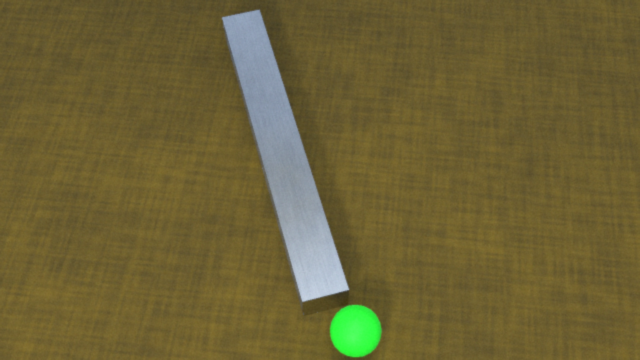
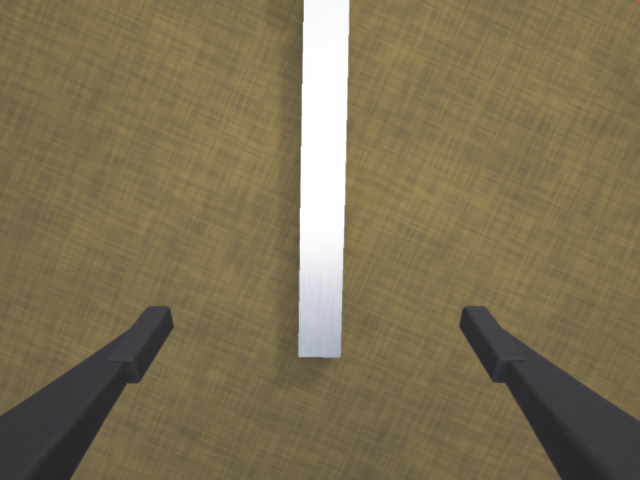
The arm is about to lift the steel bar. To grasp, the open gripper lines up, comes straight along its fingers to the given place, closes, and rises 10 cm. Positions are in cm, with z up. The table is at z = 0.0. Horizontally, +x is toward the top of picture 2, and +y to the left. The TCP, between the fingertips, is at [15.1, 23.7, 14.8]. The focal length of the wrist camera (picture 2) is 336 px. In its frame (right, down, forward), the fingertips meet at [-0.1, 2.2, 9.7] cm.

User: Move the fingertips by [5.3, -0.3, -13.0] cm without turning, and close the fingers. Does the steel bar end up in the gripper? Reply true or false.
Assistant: true
